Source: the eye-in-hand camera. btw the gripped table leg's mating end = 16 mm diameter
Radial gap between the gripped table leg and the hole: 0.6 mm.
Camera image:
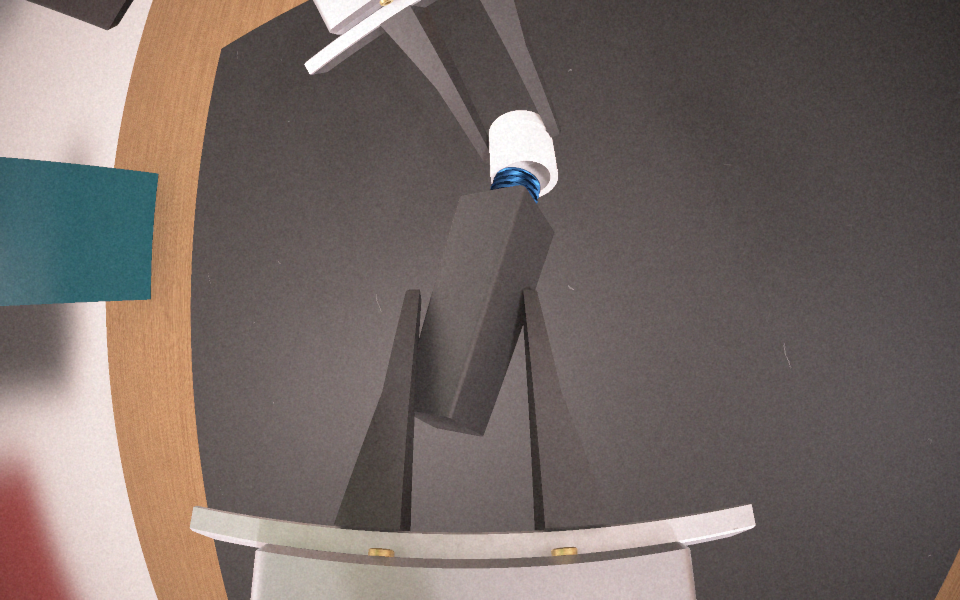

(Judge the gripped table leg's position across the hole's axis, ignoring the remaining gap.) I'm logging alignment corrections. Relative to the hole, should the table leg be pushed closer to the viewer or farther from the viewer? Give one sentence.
It should be pushed farther from the viewer.
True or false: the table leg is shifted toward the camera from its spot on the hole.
True
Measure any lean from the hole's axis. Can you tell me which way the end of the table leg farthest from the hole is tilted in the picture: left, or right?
Left
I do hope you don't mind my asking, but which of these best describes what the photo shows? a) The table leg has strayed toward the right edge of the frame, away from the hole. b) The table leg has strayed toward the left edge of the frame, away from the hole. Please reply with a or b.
b
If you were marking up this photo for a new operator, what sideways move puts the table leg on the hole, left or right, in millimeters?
Right, 2.4 mm
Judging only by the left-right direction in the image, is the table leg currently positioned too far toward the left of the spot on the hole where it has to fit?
Yes
